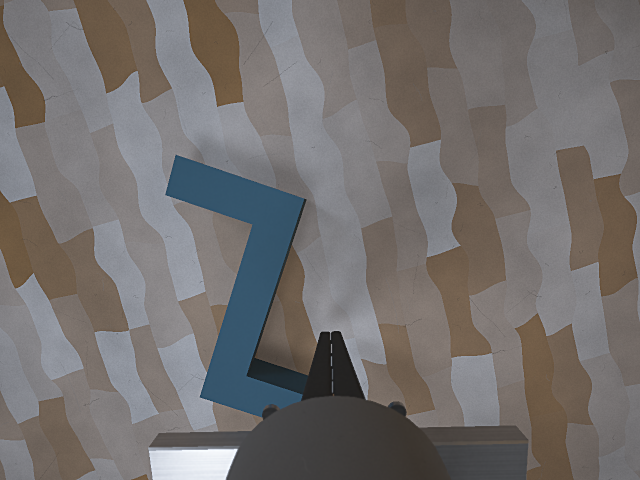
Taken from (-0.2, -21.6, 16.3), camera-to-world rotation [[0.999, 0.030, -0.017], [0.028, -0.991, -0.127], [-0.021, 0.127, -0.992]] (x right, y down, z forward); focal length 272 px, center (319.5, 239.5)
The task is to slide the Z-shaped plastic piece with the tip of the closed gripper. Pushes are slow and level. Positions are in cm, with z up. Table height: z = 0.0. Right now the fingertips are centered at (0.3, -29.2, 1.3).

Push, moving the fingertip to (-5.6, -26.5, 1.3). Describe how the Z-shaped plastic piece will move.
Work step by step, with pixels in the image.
The push goes from (330, 338) to (228, 289).
In the image, it goes mostly left.
The center of mass is at (253, 297).
The push's line passes through the center of mass.
Pushing left, through the center of mass, slides it with almost no turn.
Answer: It slides along with almost no turn.
